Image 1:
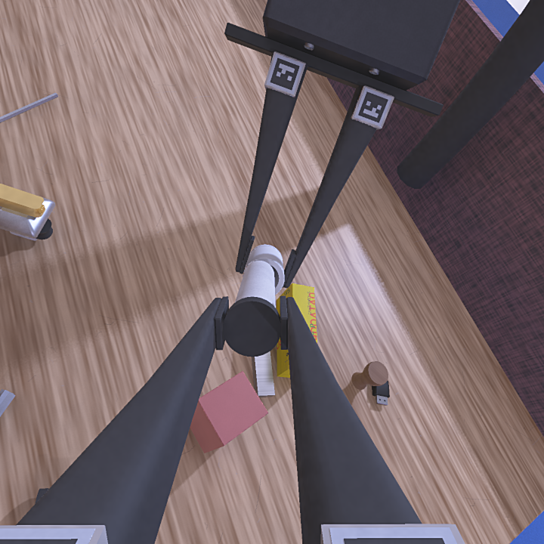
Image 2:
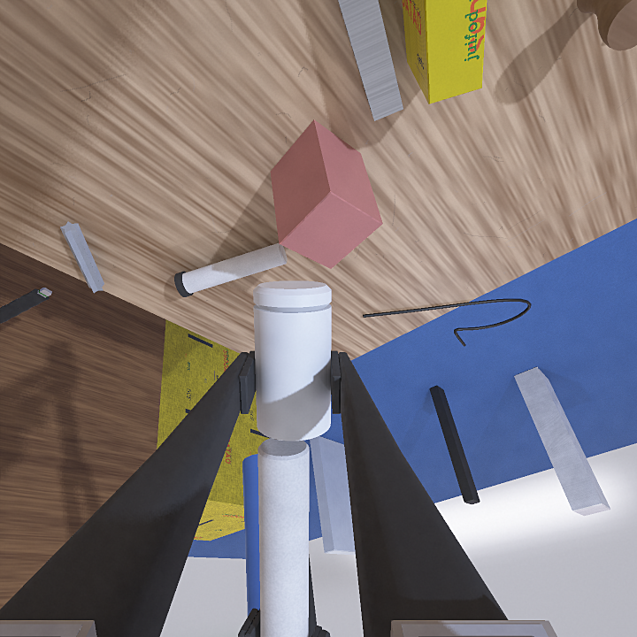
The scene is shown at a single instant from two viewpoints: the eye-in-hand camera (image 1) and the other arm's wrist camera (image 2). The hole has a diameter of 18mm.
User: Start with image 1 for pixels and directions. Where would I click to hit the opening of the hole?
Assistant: [263, 278]

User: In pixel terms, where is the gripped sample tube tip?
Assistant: [259, 274]

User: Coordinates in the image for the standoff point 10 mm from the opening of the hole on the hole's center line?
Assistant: [263, 283]

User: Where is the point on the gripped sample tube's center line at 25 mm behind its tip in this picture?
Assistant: [257, 285]

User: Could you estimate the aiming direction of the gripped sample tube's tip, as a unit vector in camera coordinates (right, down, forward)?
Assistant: [0.00, -0.21, 0.98]

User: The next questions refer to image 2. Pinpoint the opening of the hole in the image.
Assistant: [293, 424]

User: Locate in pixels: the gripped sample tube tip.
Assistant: [283, 445]

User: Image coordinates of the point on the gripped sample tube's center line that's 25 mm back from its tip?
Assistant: [284, 515]

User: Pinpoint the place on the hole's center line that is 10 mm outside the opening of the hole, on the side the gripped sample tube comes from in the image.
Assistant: [294, 452]

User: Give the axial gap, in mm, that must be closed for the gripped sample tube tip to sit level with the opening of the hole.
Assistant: 6 mm

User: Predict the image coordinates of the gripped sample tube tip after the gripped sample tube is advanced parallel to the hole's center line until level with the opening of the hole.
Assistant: [283, 428]

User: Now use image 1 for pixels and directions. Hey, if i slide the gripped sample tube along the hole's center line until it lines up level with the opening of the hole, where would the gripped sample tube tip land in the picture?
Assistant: [259, 272]

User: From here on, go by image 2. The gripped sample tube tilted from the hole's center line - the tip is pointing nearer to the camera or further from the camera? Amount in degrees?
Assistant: 2° further

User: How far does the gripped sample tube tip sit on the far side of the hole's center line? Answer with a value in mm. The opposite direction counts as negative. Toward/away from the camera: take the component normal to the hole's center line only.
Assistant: -3

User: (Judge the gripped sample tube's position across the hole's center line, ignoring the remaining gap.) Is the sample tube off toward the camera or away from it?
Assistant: toward

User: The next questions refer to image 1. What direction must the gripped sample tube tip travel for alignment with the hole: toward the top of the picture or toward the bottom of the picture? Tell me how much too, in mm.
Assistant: 4 mm down

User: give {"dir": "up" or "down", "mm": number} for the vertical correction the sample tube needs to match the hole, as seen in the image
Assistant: {"dir": "down", "mm": 4}
